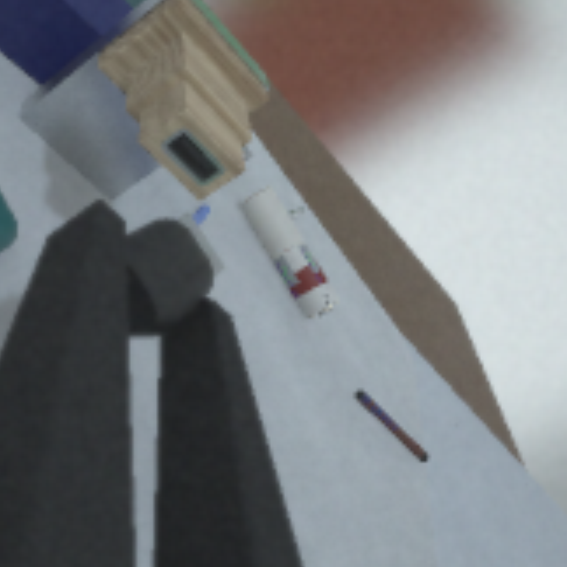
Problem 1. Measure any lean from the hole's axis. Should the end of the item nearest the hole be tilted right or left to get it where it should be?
left

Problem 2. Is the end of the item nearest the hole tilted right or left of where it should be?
right

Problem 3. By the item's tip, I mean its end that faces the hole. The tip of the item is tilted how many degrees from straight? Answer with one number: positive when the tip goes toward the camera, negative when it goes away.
-28.9°

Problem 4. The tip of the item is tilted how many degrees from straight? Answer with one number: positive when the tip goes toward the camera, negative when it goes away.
-28.9°
